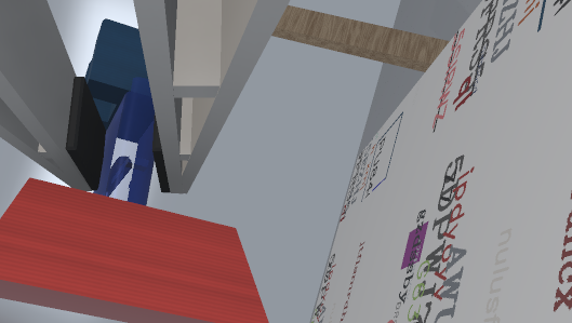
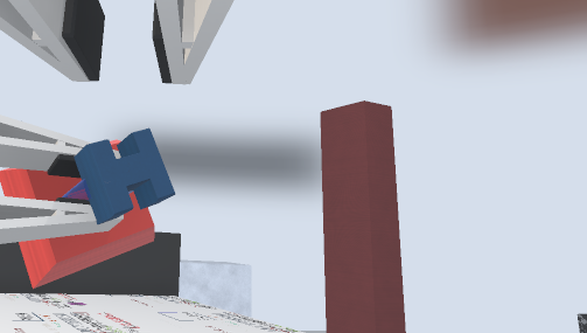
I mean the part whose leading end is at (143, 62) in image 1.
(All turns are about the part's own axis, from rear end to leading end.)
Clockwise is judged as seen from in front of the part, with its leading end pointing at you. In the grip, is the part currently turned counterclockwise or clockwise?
counterclockwise

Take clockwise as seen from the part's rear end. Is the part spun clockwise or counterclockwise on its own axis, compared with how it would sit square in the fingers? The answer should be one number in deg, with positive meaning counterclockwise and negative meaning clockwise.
-22
